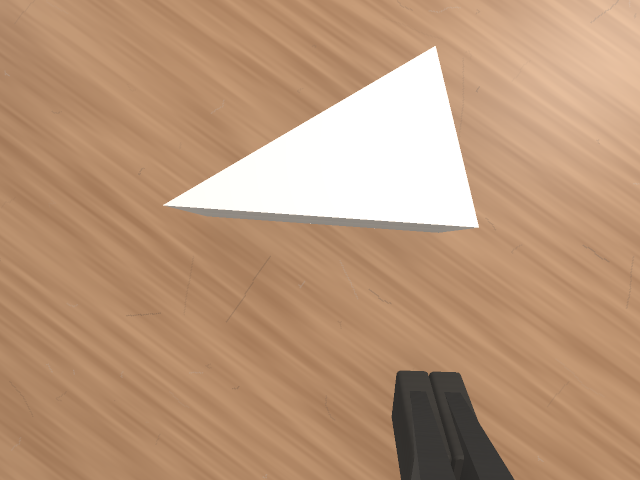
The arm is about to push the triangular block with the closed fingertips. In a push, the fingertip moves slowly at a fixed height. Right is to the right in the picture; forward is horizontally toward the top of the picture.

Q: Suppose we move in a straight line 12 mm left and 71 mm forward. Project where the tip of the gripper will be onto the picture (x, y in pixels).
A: (378, 128)

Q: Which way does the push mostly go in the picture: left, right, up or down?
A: up

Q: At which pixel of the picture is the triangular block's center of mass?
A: (353, 173)

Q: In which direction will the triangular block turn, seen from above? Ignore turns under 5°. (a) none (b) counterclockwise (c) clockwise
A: b
